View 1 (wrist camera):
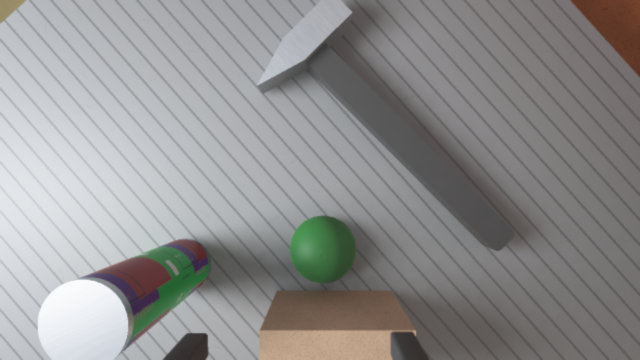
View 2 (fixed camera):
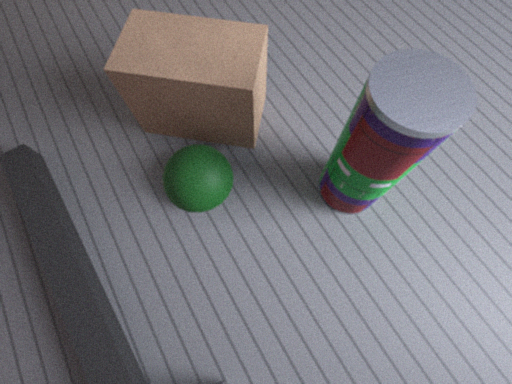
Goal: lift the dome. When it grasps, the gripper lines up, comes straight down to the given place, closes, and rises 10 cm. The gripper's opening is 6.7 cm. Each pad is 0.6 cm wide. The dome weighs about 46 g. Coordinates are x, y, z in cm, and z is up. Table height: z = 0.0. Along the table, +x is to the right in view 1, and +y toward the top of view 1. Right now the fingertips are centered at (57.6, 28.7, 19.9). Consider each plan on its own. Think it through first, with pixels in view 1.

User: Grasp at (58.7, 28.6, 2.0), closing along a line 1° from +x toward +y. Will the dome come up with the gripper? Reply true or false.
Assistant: Open fingertips: (290, 246) and (361, 245)
Their height above the table: 2.0 cm
Way in: clear.
The fingers overlap it by 1.3 cm from their tips.
They meet a corner or a slope.
That's too steep for friction to hold.
Answer: false

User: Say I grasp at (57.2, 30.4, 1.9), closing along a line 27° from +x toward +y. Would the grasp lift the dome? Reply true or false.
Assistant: Open fingertips: (277, 242) and (341, 210)
Their height above the table: 1.9 cm
Way in: clear.
The fingers overlap it by 0.3 cm from their tips.
They meet a corner or a slope.
That's too steep for friction to hold.
Answer: false
